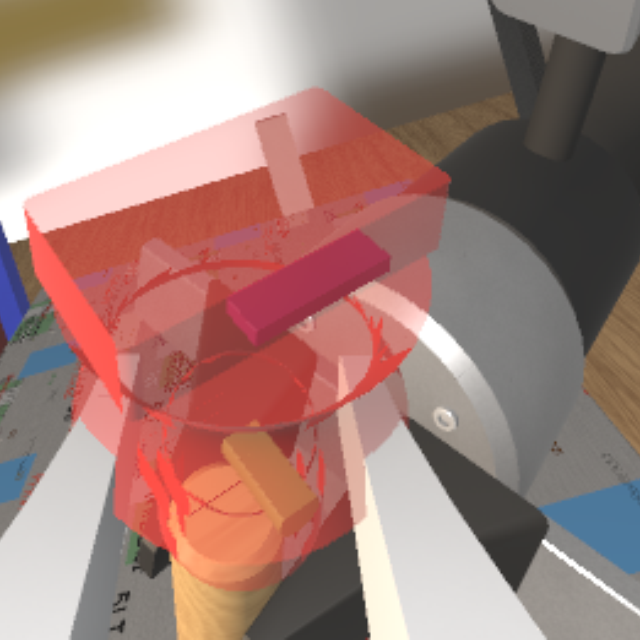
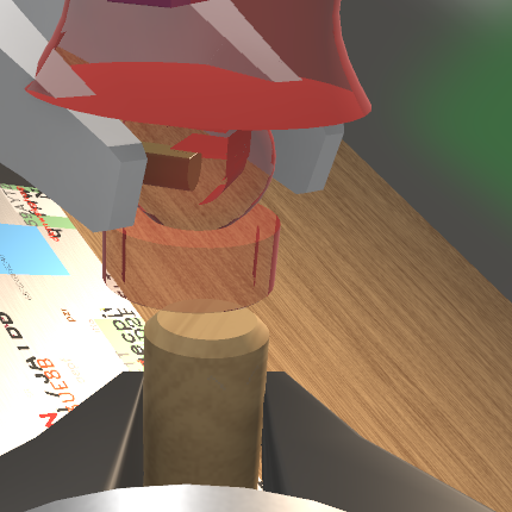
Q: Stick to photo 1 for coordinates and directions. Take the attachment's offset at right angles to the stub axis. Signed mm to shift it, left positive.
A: 2.2 mm

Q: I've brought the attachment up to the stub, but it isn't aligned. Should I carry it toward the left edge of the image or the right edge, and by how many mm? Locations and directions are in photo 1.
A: The left edge, 2.2 mm

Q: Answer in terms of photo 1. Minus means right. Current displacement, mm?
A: -2.2 mm

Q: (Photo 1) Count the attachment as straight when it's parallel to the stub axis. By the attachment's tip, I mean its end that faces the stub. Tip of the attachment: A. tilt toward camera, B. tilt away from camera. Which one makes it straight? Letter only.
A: B

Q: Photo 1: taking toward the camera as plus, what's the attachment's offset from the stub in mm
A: +2.1 mm
